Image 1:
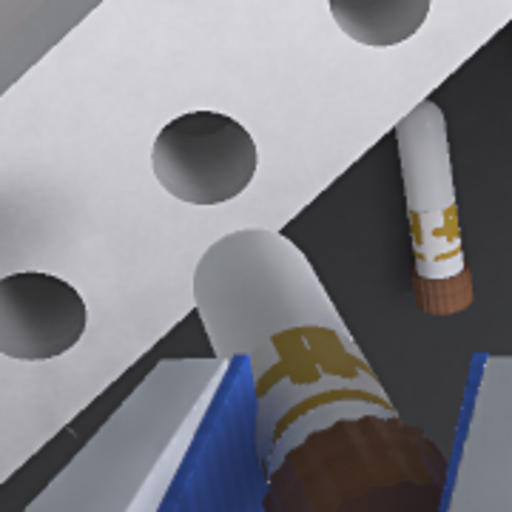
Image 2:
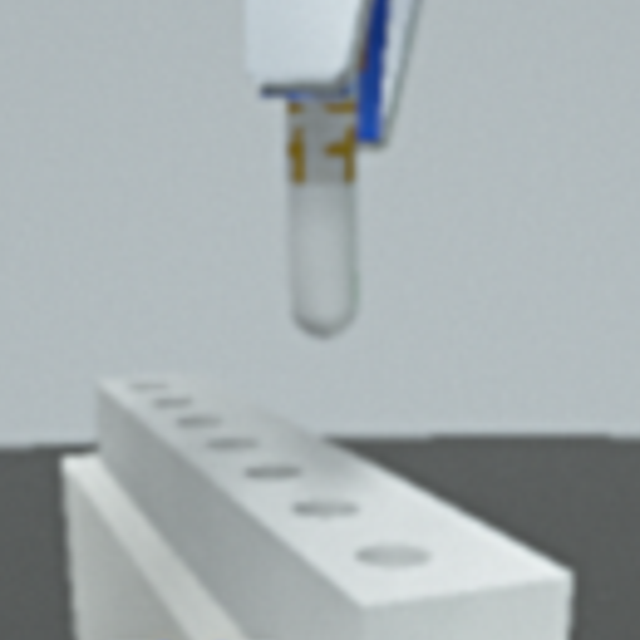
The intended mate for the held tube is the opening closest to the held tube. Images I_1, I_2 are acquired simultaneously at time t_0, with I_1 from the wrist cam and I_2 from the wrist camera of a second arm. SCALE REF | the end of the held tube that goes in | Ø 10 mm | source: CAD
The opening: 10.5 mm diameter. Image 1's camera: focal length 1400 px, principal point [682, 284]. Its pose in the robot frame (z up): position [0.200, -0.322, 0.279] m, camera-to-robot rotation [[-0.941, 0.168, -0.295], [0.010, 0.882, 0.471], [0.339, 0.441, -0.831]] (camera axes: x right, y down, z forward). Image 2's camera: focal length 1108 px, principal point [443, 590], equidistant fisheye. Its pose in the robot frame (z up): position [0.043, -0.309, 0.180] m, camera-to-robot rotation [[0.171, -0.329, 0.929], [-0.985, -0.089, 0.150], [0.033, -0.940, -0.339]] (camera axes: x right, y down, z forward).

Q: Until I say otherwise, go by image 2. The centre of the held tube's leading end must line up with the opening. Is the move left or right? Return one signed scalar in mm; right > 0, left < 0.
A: 0.4
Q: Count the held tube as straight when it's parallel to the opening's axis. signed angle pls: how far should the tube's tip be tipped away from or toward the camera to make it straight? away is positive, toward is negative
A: -7°
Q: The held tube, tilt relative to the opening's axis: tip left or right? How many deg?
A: right, 2 degrees
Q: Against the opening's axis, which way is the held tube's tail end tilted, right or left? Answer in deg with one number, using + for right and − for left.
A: -2
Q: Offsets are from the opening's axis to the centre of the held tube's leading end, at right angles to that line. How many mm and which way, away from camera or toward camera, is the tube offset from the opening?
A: 1.8 mm toward the camera.
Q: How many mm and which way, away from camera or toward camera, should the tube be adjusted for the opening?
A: 1.8 mm away from the camera.
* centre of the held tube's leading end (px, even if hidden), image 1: [242, 263]
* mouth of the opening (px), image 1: [204, 158]
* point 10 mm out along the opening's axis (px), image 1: [210, 195]
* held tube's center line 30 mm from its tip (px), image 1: [324, 431]
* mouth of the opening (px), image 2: [325, 508]
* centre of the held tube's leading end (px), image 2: [324, 337]
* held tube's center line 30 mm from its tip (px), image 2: [321, 132]
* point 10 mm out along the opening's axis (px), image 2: [325, 445]
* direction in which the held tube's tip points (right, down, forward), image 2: [-0.01, 0.89, 0.45]
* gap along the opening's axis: 26.6 mm
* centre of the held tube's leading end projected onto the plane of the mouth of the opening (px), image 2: [323, 511]
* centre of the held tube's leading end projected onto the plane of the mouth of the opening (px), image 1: [222, 154]
